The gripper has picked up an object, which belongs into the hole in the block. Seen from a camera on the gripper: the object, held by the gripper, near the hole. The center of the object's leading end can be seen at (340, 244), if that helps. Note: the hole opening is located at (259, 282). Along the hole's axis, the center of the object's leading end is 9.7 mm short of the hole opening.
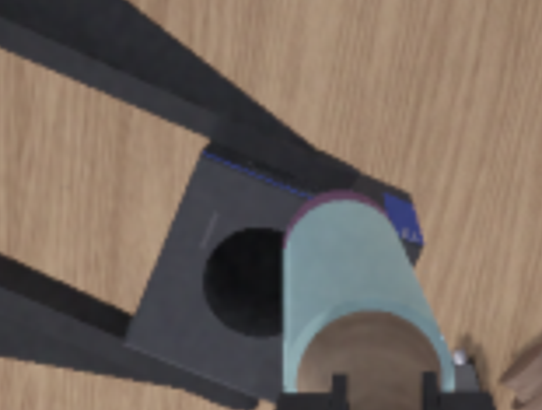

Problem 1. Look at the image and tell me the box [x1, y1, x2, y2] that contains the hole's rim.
[202, 226, 316, 337]
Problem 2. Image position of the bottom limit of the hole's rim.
(261, 337)
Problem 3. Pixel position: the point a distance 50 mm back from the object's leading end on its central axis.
(358, 327)
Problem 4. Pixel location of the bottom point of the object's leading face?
(341, 292)
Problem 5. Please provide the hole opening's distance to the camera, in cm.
21.2 cm
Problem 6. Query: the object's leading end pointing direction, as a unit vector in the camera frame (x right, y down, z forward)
[-0.08, -0.18, 0.98]
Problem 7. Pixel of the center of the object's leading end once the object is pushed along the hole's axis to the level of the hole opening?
(341, 232)
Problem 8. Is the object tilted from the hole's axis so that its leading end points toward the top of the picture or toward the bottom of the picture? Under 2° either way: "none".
none
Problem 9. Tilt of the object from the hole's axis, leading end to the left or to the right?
left
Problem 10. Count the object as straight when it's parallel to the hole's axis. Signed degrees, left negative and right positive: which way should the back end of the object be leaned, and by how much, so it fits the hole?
-3°
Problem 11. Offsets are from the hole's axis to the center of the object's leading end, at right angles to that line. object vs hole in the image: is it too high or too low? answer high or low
high
